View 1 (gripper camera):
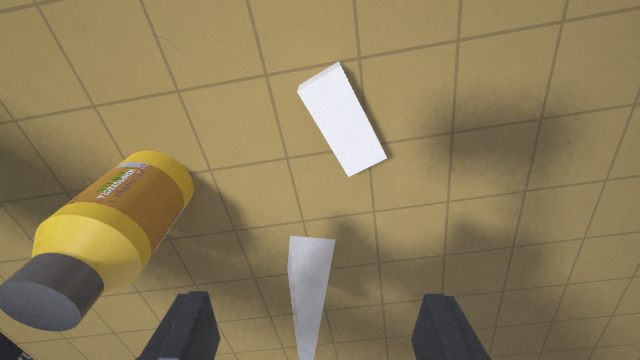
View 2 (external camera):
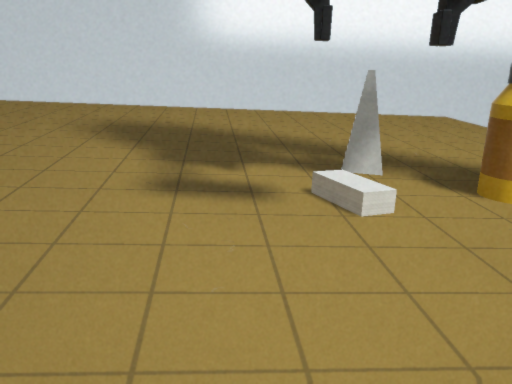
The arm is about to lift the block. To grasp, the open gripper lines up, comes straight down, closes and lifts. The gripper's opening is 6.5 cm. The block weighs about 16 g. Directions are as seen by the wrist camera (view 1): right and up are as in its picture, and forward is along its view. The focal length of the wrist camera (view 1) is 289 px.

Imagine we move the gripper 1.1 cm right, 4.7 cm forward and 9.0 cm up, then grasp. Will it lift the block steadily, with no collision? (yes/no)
yes

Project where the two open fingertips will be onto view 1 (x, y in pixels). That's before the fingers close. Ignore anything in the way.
(273, 84) and (407, 86)
